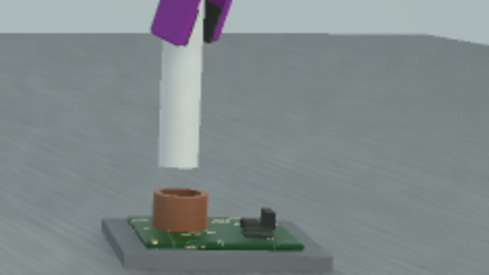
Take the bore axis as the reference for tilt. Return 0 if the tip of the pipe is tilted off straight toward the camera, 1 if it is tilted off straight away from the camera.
0

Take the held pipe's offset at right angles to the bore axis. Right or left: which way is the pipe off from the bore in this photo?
It's off to the left.

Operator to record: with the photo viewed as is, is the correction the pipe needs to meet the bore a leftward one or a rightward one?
Rightward
